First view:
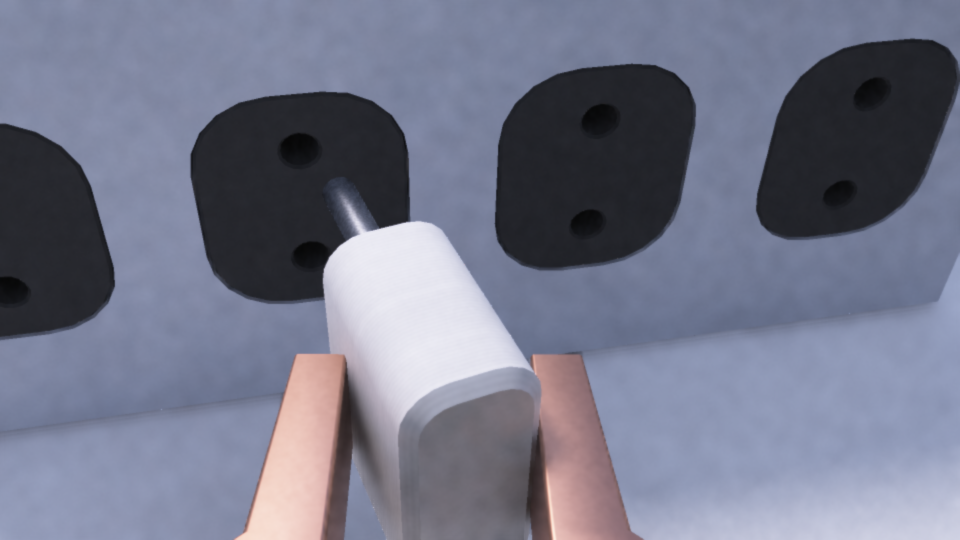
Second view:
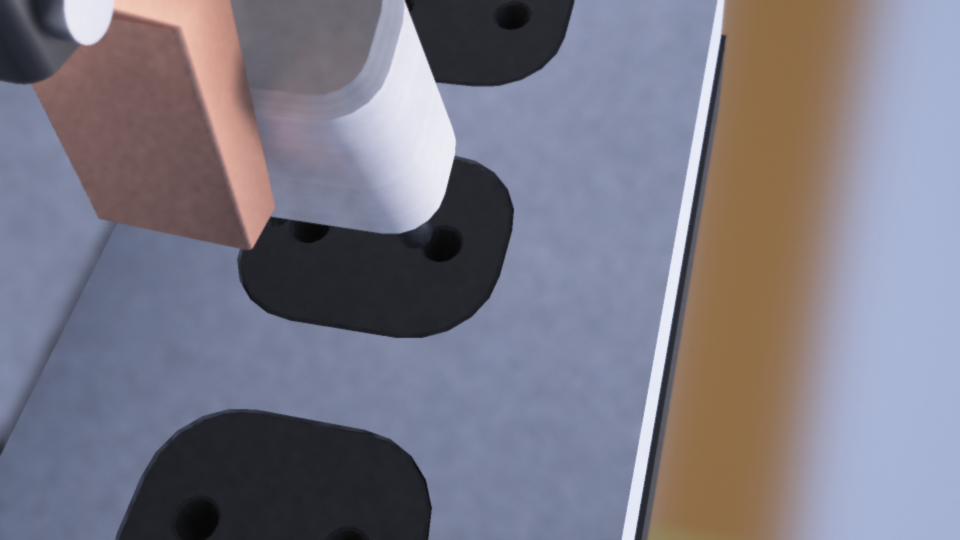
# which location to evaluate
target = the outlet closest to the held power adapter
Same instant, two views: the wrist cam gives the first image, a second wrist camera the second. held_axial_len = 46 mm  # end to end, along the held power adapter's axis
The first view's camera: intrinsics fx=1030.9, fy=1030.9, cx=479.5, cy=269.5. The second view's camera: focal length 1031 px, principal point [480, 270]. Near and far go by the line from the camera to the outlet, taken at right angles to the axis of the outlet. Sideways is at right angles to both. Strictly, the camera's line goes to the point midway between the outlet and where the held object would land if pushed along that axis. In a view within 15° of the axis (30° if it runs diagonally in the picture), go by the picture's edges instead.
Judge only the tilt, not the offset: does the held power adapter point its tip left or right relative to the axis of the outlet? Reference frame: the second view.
Right

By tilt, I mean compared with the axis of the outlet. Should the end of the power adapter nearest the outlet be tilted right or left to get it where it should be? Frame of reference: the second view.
left

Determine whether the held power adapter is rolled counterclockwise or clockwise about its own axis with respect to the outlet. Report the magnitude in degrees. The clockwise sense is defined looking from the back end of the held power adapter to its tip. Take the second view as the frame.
Clockwise, 0.1°

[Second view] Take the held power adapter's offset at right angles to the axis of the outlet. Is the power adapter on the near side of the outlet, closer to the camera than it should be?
Yes

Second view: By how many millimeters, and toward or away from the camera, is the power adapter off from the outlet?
2.9 mm toward the camera.

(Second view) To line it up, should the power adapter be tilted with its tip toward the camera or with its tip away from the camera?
Tilt it 10.0° with its tip toward the camera.

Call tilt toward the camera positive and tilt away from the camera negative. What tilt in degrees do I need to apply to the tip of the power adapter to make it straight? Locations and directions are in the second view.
+10.0°
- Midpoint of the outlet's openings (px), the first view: [306, 206]
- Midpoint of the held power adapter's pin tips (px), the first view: [342, 245]
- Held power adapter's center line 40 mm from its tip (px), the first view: [452, 457]
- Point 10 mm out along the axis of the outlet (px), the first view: [312, 251]
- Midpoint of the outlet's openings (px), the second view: [374, 234]
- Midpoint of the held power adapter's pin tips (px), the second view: [345, 223]
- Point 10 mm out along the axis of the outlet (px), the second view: [358, 191]
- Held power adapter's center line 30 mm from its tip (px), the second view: [264, 108]
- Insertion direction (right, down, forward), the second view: [0.13, 0.52, 0.84]
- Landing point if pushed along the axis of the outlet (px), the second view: [360, 258]
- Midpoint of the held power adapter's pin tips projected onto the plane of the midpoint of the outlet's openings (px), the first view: [335, 207]

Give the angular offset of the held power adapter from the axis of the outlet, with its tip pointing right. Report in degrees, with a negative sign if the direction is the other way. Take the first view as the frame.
-11.5

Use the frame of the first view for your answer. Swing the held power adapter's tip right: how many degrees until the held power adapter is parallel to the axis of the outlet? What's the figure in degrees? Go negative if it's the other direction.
11.5
